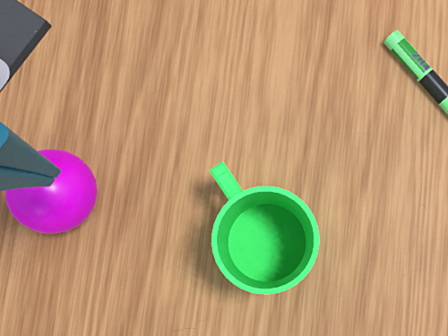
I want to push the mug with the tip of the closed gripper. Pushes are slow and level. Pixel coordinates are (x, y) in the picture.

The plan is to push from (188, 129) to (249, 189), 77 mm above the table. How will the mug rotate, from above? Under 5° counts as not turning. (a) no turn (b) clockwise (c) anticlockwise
b
